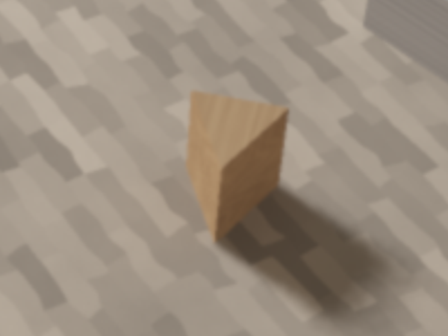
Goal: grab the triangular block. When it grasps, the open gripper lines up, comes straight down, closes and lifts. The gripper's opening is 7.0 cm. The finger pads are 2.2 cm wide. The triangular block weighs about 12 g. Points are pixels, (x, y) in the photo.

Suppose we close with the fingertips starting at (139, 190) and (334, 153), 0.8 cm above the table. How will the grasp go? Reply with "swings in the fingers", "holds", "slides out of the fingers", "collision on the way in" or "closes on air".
holds
